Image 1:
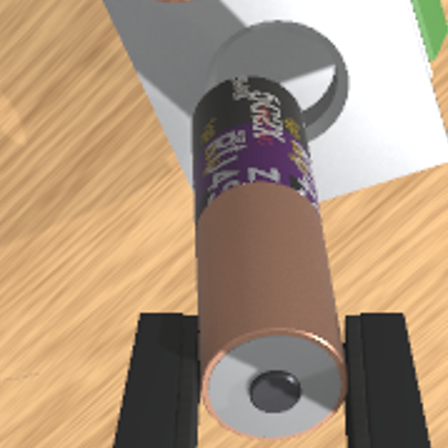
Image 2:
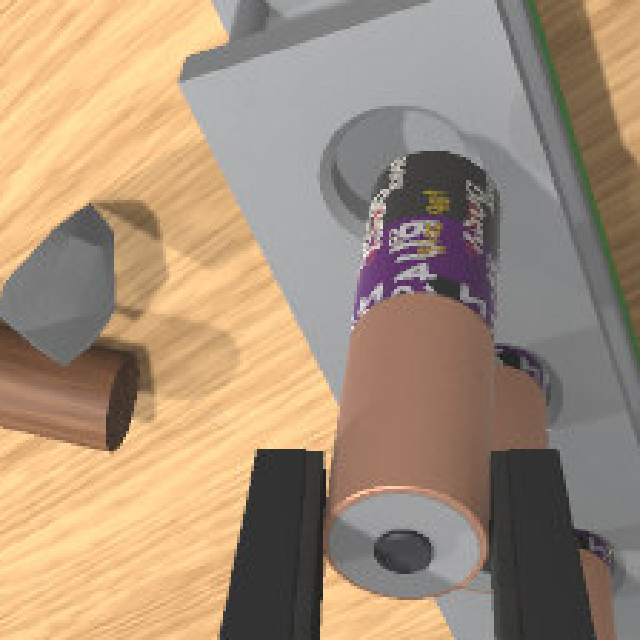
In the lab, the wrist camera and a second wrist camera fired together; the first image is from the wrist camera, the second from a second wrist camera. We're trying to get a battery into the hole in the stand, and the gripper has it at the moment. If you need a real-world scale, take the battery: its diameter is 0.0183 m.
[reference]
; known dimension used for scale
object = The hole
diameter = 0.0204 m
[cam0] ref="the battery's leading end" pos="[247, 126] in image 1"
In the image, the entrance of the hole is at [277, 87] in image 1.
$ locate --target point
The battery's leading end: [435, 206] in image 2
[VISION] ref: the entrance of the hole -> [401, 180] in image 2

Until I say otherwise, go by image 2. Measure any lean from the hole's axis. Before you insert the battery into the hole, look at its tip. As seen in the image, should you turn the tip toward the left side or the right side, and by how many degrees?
The left side, 2 degrees
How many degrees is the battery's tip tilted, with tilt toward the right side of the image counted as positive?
2°
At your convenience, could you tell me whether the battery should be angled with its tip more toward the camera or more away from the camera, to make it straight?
Away
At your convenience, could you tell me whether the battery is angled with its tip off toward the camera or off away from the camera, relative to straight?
Toward
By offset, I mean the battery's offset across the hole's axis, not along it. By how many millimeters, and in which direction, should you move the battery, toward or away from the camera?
1.9 mm away from the camera
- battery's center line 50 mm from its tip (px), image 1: [267, 314]
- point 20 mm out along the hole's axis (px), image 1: [281, 151]
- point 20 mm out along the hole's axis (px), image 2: [396, 259]
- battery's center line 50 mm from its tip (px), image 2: [412, 453]
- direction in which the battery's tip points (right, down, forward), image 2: [0.07, -0.72, 0.69]
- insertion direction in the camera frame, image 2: [0.03, -0.70, 0.71]
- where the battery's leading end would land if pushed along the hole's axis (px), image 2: [436, 170]
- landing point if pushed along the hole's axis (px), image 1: [246, 97]
